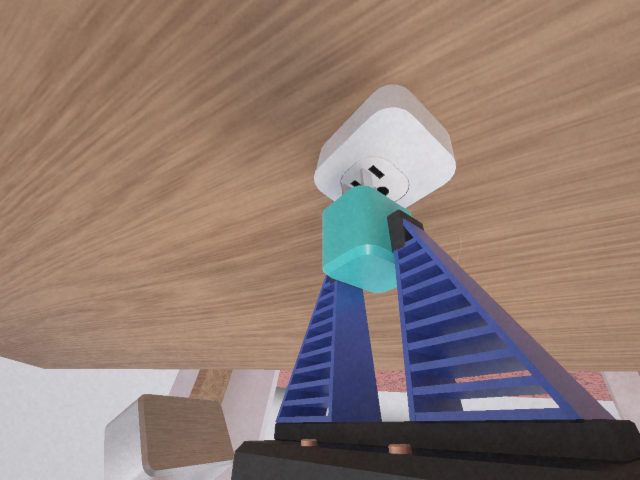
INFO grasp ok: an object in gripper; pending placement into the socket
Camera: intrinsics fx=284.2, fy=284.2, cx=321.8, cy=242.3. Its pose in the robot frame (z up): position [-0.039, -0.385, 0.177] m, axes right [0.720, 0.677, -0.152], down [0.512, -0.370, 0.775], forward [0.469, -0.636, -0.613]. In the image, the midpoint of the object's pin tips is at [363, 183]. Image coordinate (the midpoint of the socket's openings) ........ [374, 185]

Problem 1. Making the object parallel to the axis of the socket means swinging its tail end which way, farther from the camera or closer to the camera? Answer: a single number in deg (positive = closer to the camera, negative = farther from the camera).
6.3

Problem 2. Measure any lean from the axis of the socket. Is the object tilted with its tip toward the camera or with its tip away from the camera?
It's tilted 6.3° with its tip toward the camera.

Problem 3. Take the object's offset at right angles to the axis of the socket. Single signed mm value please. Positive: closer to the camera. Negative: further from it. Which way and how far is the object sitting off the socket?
5

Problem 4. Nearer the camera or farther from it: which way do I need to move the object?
Farther from it.

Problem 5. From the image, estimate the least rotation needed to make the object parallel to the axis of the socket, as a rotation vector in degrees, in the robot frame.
[2, -10, 0]

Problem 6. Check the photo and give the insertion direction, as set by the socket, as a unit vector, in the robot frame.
[0.00, 0.00, -1.00]

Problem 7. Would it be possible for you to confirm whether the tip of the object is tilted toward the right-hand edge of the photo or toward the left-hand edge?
It is tilted toward the left-hand edge.

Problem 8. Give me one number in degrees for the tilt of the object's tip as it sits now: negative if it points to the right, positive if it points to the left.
+8.3°

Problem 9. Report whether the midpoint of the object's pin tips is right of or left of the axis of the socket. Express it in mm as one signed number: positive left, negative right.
5

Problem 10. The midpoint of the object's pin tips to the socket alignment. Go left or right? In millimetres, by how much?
5 mm right
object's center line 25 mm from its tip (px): [368, 224]
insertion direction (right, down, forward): [0.15, -0.78, 0.61]
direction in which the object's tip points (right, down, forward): [0.00, -0.84, 0.54]
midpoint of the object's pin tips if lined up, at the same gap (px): [373, 191]
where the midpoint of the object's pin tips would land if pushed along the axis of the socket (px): [364, 177]
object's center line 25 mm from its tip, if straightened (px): [360, 220]
